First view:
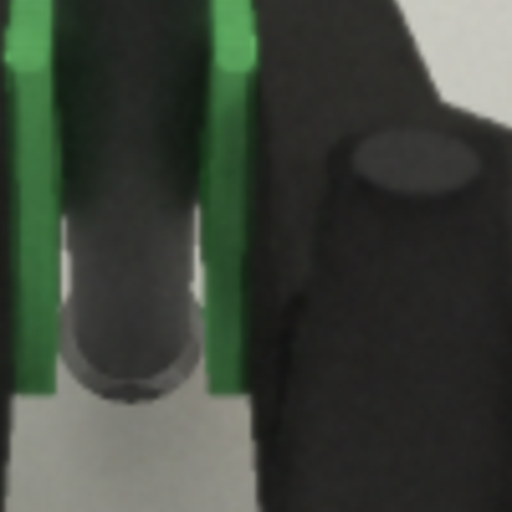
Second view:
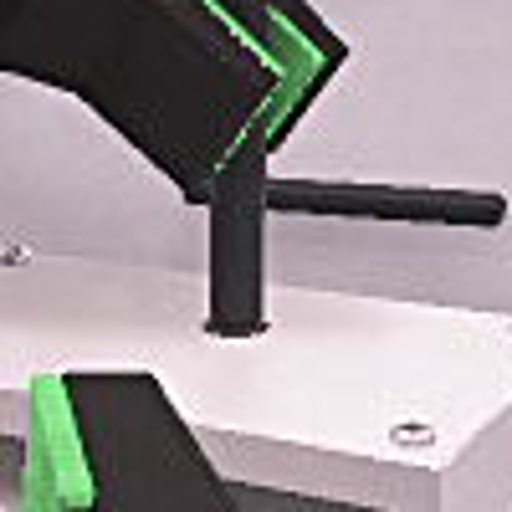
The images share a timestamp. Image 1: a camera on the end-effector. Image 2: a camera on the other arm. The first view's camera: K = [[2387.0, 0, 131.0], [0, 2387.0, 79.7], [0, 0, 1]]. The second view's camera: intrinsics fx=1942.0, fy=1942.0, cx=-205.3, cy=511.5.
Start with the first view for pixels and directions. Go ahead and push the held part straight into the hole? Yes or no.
Yes. It's lined up and straight, so push it straight in.

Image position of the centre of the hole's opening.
(131, 331)

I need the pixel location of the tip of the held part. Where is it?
(131, 330)

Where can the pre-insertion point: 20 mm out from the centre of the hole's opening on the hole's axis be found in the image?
(131, 206)

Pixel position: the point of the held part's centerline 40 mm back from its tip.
(131, 36)

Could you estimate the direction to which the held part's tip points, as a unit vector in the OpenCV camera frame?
[0.00, 0.42, 0.91]

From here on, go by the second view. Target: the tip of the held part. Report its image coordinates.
(235, 325)

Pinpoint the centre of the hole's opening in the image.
(235, 326)

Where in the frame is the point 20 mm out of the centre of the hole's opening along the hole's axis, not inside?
(238, 178)

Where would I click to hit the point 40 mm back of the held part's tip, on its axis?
(240, 20)

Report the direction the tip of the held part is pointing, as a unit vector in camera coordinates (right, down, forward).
[0.08, 0.91, 0.41]

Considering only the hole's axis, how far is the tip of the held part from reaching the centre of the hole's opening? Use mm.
0.1 mm

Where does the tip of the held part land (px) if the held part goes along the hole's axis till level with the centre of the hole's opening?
(235, 326)

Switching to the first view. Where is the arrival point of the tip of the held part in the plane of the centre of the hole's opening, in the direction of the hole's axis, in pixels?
(131, 331)
